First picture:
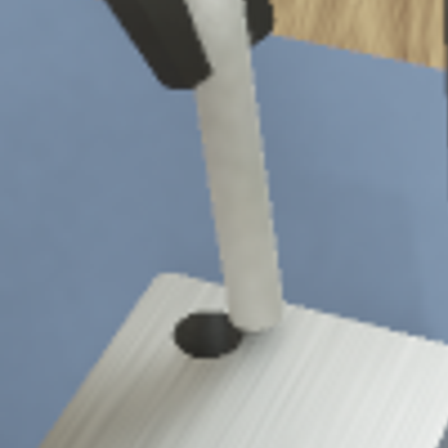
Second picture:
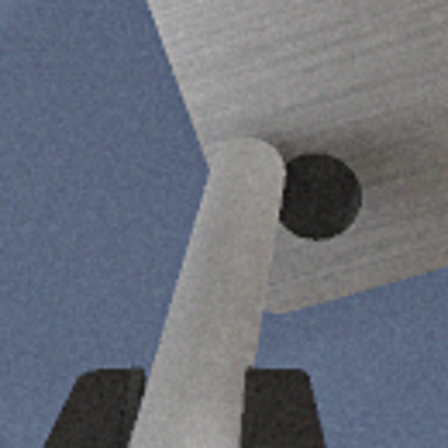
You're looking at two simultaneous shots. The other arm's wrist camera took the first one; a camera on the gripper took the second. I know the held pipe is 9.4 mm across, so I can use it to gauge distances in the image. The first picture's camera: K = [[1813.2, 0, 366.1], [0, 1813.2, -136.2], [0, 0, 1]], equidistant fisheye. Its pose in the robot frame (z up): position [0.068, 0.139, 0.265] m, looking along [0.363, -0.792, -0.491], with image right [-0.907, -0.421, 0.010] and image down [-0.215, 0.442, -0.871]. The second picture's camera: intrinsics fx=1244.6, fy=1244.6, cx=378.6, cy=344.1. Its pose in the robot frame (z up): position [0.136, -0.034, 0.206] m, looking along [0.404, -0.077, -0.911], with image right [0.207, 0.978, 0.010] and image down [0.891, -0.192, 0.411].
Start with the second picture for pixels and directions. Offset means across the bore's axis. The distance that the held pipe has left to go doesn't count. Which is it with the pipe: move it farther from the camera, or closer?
Move it farther from the camera, 1.7 mm.
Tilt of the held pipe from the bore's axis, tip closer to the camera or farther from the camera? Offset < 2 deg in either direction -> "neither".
closer
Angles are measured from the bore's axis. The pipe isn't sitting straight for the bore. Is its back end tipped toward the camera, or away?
Away
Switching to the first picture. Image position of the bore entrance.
(208, 334)
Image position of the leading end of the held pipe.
(257, 313)
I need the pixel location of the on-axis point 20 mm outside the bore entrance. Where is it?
(202, 245)
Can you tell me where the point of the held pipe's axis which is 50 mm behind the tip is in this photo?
(220, 61)
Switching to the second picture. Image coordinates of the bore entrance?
(316, 197)
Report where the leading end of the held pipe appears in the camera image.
(248, 171)
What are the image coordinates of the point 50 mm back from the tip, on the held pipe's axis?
(199, 386)
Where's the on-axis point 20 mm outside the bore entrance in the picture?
(309, 249)
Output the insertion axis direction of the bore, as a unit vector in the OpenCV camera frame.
[-0.01, -0.41, 0.91]
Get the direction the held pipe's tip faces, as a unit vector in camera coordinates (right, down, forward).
[0.00, -0.52, 0.85]
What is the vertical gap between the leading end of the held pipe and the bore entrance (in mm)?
0.7 mm
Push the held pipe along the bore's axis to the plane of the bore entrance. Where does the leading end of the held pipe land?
(249, 169)
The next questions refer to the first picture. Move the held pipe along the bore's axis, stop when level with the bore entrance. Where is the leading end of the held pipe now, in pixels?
(257, 316)
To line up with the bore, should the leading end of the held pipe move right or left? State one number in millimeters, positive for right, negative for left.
-8.5
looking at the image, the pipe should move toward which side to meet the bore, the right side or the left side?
the left side
